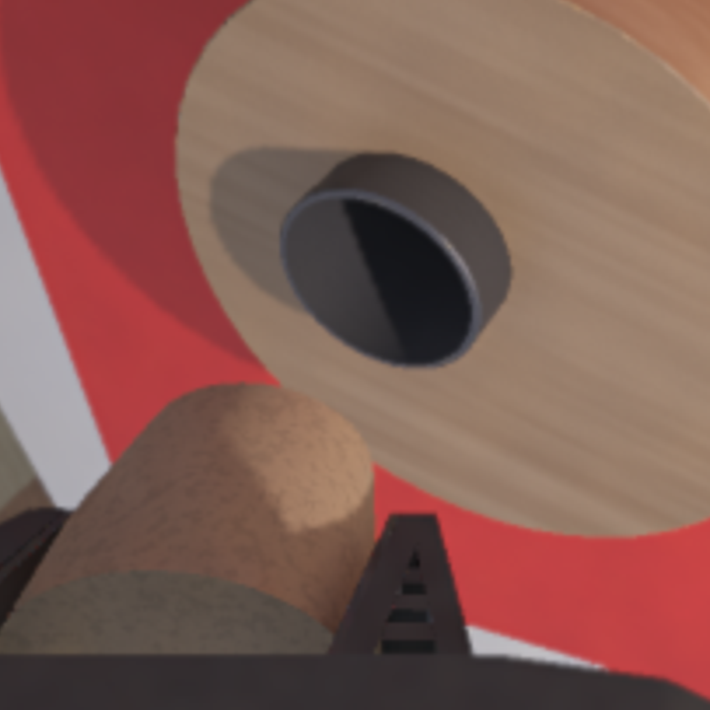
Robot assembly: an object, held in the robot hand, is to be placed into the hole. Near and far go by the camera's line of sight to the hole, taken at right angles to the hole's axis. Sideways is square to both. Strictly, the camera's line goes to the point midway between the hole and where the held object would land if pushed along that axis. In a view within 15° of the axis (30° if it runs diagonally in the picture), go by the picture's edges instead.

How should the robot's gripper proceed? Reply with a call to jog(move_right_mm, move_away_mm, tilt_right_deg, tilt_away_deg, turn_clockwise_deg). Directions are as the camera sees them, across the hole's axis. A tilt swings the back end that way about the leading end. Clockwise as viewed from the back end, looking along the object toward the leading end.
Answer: jog(-3.8, 18.2, -15, 14, 0)
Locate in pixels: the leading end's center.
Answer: (260, 464)
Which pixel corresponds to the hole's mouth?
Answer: (377, 285)
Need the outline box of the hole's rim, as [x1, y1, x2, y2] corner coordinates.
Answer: [285, 197, 471, 365]
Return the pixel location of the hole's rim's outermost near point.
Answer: (424, 230)
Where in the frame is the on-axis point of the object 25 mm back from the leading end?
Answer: (194, 651)
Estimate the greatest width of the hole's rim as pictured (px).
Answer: 210 px
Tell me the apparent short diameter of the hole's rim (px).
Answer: 136 px
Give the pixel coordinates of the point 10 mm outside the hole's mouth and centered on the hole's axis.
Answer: (342, 324)
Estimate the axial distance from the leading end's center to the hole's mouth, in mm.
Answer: 47 mm
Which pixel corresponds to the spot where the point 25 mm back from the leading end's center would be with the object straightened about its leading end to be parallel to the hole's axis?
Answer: (108, 644)
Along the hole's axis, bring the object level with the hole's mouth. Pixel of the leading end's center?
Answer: (451, 238)
